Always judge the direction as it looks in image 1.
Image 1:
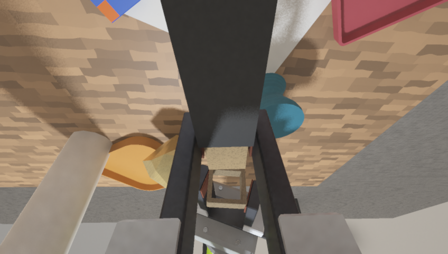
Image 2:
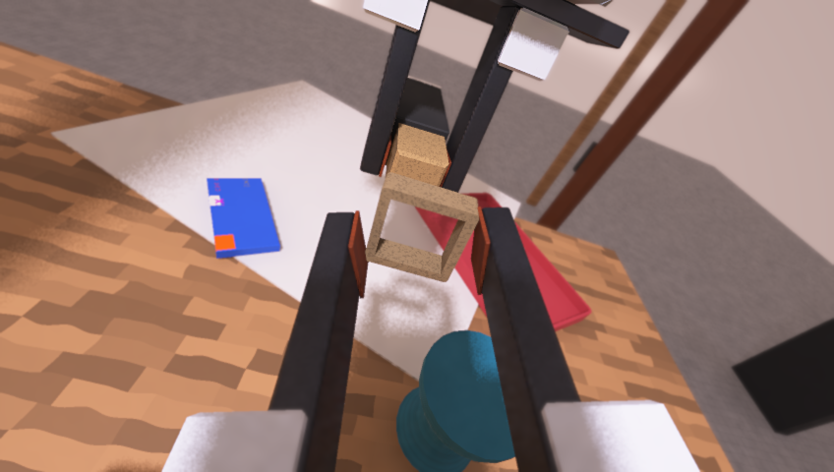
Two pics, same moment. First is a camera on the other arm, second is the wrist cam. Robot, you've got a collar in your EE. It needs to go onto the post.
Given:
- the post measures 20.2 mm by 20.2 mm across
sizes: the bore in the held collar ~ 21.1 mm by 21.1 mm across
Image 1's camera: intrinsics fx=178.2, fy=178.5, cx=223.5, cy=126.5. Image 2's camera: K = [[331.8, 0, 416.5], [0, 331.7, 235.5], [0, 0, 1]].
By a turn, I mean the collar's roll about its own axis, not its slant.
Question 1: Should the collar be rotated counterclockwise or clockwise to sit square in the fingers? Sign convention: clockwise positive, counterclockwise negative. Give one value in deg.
+17.9
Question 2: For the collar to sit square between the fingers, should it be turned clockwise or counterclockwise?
Clockwise
